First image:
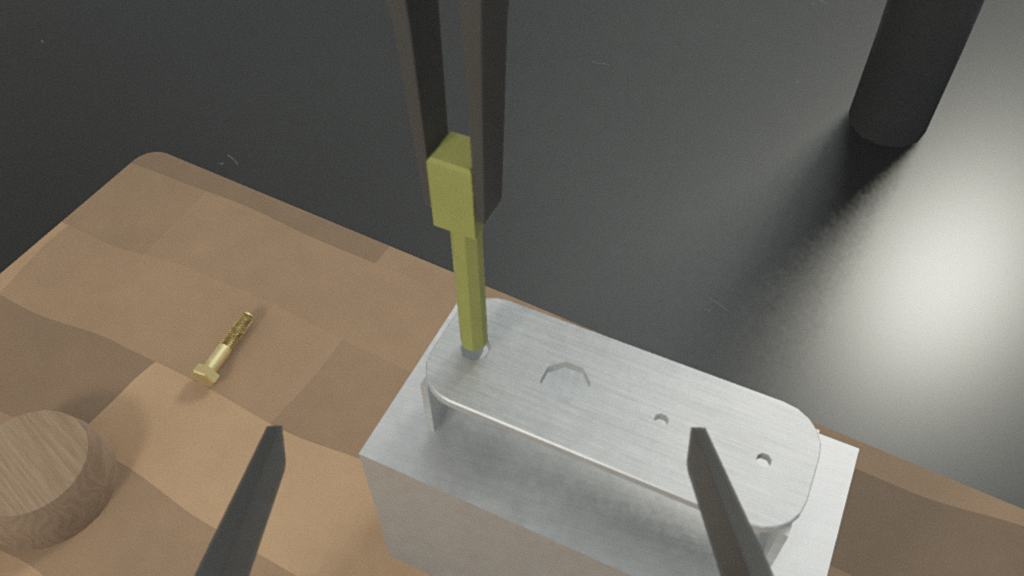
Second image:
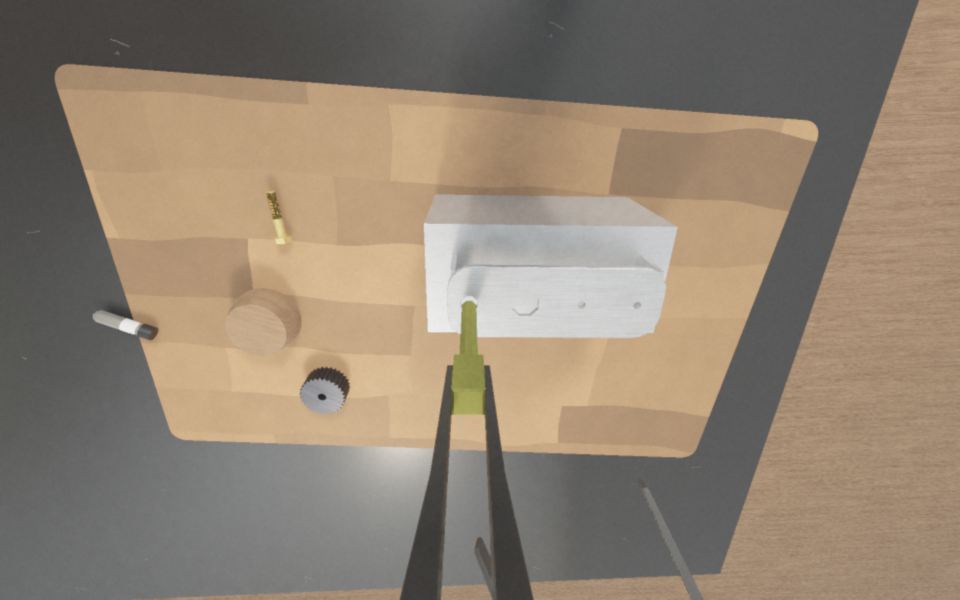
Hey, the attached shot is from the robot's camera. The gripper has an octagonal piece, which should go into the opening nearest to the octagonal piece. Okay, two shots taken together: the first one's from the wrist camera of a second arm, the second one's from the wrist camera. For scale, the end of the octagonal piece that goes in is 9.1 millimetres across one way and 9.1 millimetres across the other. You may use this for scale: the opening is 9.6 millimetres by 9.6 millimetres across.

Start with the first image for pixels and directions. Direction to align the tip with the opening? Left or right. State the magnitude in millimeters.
0 mm

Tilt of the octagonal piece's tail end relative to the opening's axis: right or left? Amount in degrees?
0°
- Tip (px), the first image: [474, 340]
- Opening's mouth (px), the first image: [475, 347]
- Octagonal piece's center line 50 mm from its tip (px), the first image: [467, 245]
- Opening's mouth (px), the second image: [469, 304]
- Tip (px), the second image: [469, 307]
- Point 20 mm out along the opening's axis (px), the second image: [469, 319]
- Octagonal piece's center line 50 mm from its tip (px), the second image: [468, 351]
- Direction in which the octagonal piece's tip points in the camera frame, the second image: [-0.02, -0.43, 0.90]
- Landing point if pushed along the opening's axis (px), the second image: [469, 304]
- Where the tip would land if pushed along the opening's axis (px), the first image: [474, 347]
